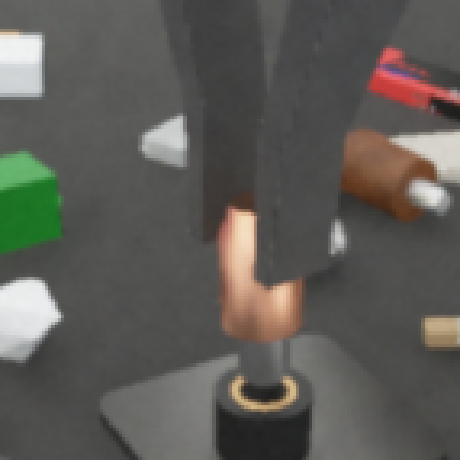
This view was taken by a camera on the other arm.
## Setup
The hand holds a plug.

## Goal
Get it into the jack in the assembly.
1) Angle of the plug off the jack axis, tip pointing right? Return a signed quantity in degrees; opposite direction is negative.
3
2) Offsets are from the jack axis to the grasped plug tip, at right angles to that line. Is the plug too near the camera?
Yes
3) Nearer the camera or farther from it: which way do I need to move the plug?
Farther from it.
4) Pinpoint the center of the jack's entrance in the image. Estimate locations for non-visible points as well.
(263, 390)
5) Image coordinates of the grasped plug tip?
(264, 378)
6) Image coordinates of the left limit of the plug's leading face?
(246, 378)
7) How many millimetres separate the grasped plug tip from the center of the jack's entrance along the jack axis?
4.9 mm
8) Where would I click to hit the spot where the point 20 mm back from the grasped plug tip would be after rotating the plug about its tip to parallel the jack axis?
(266, 296)
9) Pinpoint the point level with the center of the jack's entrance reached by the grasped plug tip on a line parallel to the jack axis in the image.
(263, 396)
